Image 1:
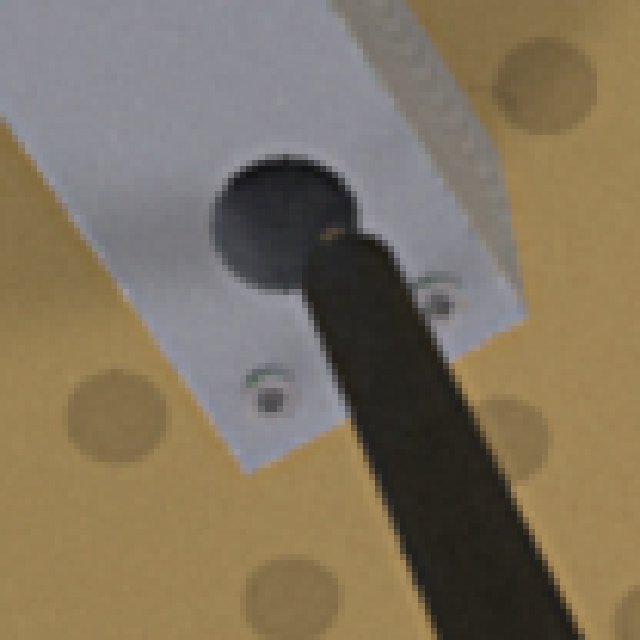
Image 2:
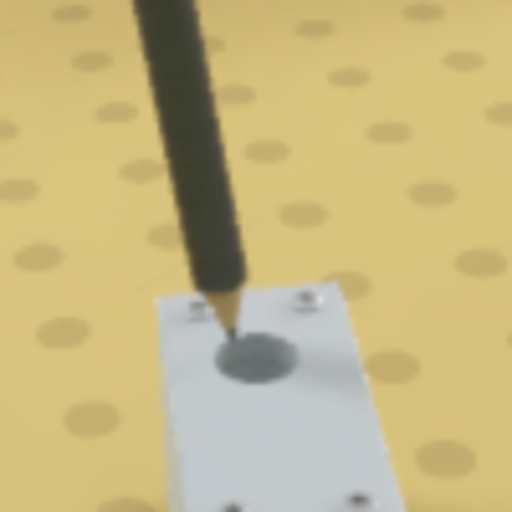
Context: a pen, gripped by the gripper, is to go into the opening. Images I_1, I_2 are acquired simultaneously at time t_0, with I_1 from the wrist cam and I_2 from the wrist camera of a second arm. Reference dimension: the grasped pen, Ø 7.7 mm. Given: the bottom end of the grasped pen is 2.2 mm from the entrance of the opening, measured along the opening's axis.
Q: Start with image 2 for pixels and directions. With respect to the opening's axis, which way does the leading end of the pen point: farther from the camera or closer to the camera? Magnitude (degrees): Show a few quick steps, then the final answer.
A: If it were straight, the pen would be seen about 55° from end-on
It's seen about 58° from end-on
Its back end leans 58 - 55 = 3° farther from the camera, so its leading end points closer to the camera
Answer: Closer, 3 deg
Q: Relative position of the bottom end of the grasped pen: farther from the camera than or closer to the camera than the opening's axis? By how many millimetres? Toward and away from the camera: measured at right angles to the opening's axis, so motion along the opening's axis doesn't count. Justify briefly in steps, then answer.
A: Image 2: leading end at (232, 340), opening at (256, 358)
Image 1: leading end at (330, 233), opening at (285, 225)
Let g be the gap along the axis, d the offset away from image 2's camera, and s the offset to the right in image 2
s ≈ -3.2 mm
In image 2 it looks 2.5 mm out along the axis: 0.81 g + 0.58 d = 2.5
In image 1 it looks 0.6 mm out along the axis: 0.38 g + 0.83 d + 0.42 s = 0.6
Solving: g = 2.1 mm, d = 1.4 mm
Answer: Farther, 1.4 mm
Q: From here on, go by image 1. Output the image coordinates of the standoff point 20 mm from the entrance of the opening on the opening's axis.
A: (282, 329)
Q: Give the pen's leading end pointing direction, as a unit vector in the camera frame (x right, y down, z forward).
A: [-0.27, -0.25, 0.93]
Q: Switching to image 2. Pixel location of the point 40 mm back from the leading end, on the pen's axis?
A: (178, 74)
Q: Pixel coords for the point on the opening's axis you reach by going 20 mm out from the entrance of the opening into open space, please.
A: (254, 233)
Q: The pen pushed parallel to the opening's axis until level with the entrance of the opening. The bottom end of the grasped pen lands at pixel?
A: (233, 352)
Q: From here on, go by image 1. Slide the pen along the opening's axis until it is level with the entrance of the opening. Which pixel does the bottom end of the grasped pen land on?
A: (330, 222)
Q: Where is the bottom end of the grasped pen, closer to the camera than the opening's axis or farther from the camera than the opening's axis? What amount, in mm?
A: Closer, 0.2 mm
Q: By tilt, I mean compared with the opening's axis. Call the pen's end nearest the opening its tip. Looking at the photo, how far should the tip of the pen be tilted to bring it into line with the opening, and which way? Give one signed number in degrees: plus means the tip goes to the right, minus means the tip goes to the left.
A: 9°
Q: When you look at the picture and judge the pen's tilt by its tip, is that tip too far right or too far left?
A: The tip is too far left.
